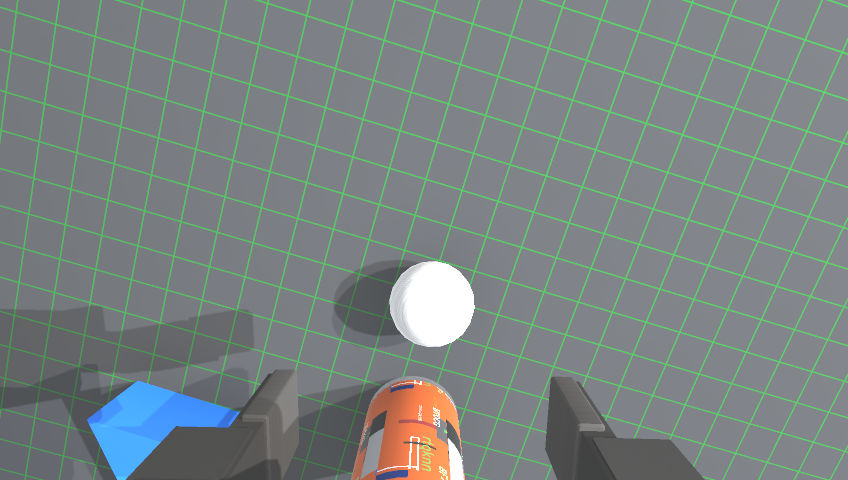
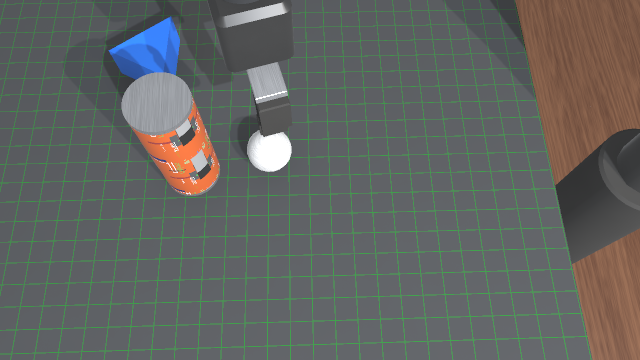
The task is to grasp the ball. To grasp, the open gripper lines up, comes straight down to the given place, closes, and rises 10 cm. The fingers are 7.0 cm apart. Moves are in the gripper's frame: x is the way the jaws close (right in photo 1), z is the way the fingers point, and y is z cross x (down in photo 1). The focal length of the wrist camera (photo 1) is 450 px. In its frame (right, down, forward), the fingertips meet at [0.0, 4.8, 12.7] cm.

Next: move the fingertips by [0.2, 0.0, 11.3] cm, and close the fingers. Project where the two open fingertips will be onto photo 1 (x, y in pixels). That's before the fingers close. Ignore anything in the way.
[364, 291] and [496, 294]

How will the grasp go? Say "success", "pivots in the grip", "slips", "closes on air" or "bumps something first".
success
